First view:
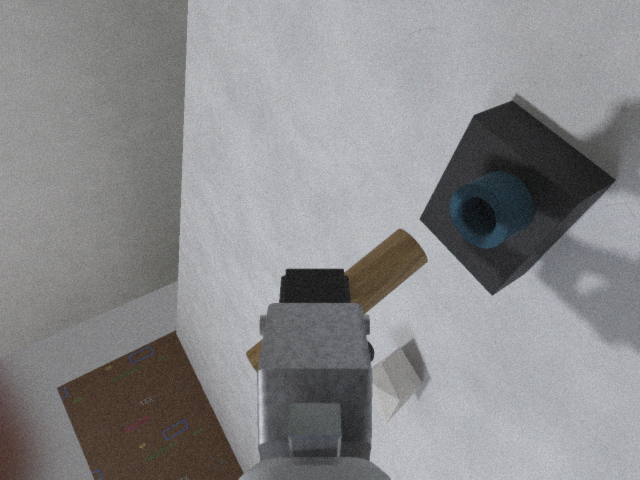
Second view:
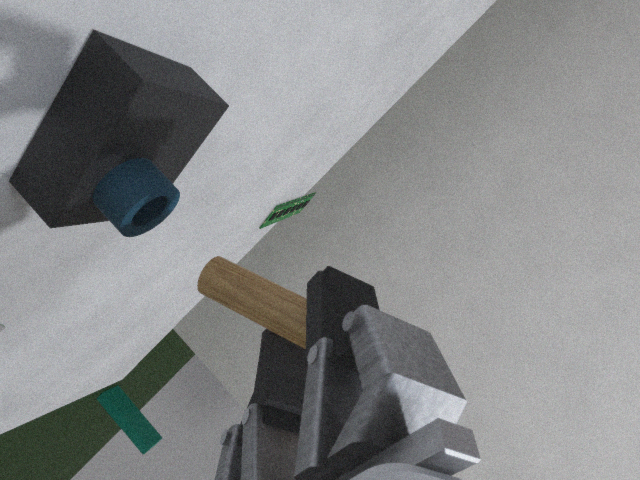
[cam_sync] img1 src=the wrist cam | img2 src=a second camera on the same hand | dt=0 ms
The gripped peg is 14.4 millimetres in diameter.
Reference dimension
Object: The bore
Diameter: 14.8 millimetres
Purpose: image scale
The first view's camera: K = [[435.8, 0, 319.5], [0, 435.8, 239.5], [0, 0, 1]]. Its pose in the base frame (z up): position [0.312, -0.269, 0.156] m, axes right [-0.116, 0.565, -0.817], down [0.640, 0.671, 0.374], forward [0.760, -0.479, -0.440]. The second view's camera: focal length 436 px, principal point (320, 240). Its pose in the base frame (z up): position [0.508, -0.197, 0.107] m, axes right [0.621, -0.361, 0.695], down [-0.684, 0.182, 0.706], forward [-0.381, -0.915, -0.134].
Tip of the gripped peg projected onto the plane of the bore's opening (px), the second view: (153, 212)
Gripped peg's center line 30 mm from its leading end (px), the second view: (284, 312)
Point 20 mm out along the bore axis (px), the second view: (188, 252)
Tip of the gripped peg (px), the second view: (211, 275)
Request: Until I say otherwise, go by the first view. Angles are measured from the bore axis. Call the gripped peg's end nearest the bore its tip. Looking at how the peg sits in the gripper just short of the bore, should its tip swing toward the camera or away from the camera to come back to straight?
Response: Its tip should swing 20.7° away from the camera.
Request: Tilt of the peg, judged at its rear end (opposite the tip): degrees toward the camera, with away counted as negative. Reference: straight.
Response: -20.7°
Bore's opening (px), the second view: (151, 212)
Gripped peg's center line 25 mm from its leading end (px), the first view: (353, 293)
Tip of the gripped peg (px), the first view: (412, 245)
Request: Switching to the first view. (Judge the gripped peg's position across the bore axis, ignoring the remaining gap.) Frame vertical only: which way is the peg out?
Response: Toward the top
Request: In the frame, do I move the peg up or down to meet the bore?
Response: down
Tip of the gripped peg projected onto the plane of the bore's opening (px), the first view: (474, 213)
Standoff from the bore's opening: 30.9 mm
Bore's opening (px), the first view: (477, 216)
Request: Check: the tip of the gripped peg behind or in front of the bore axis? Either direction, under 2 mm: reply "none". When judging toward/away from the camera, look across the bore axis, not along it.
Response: none
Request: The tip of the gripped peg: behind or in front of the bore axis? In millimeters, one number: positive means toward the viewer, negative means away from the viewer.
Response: -0.2
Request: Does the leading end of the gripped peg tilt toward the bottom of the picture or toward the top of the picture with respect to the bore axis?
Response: Up
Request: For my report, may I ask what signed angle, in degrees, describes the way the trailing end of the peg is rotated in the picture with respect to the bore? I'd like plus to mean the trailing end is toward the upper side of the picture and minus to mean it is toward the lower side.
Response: -11.2°
